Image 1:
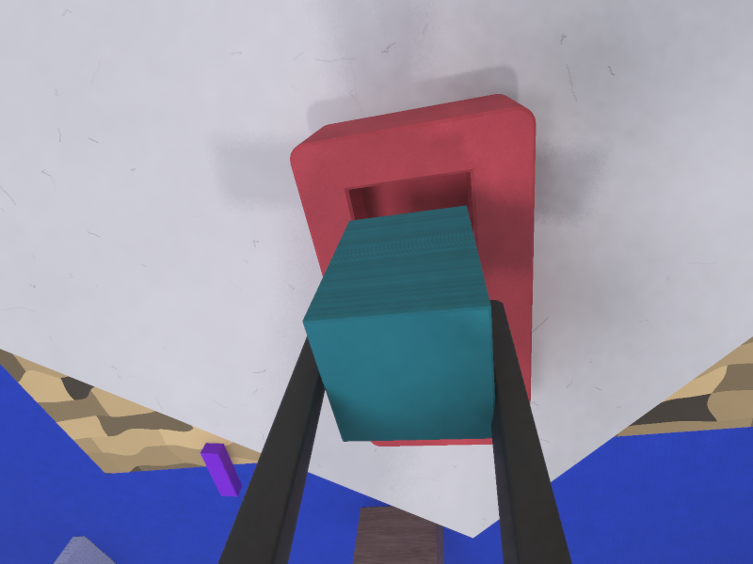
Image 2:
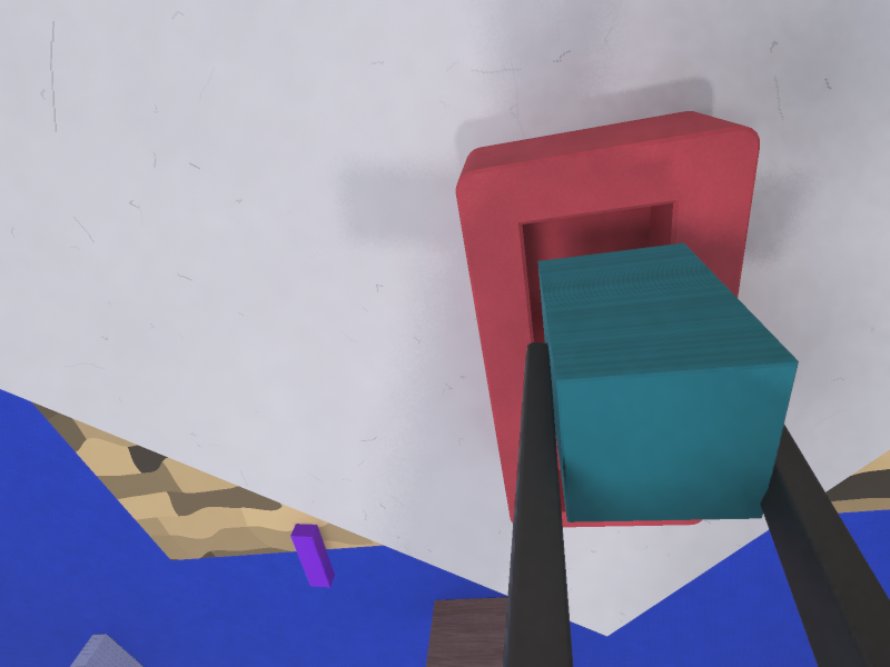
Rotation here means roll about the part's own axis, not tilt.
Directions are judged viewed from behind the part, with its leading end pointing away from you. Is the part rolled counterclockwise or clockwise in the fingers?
Counterclockwise
